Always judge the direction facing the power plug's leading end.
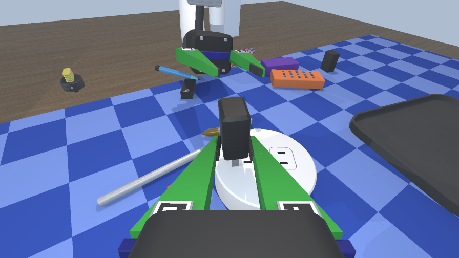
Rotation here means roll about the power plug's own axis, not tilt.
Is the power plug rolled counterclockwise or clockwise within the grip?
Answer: Clockwise
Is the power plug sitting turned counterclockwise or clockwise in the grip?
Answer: Clockwise
